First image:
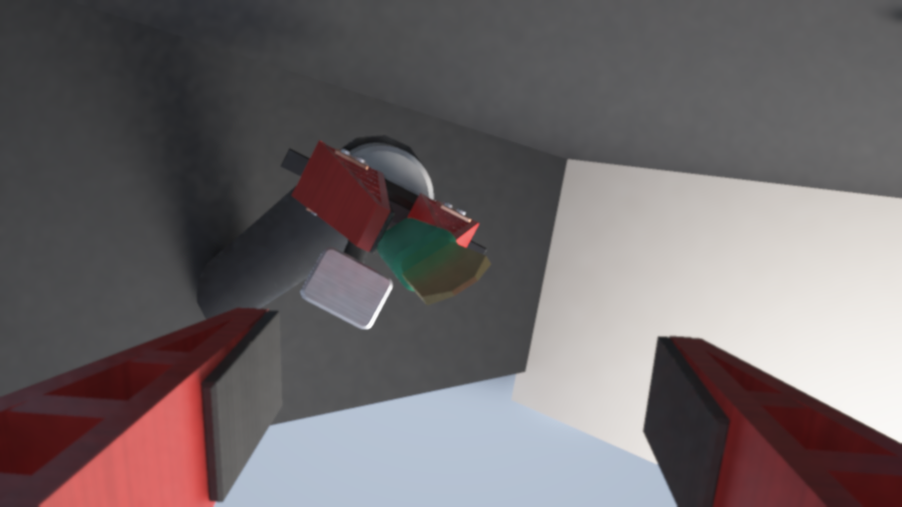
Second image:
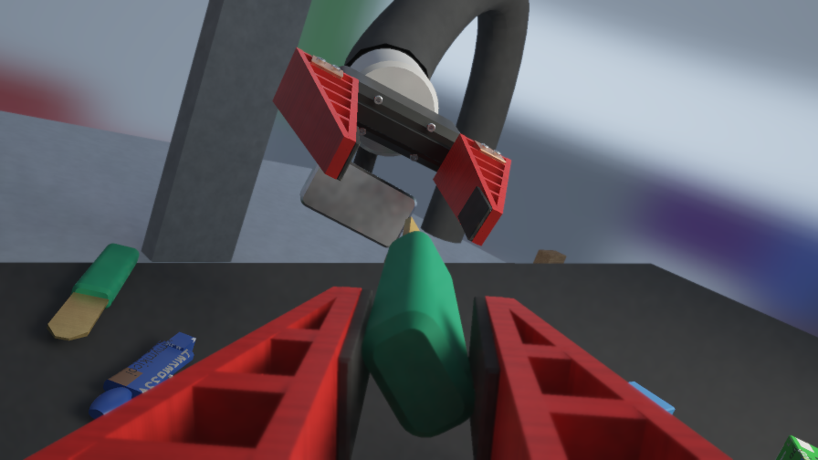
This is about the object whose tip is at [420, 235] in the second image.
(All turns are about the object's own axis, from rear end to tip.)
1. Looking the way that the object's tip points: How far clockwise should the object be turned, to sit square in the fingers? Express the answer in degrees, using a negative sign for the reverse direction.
31.7
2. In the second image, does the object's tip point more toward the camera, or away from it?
away
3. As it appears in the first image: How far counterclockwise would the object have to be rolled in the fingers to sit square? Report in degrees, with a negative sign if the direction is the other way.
31.7
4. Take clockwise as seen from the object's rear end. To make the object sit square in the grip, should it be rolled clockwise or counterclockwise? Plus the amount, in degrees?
clockwise, 31.7°
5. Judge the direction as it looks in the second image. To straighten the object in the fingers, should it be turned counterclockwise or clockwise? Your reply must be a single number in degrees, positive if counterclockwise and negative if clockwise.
-31.7
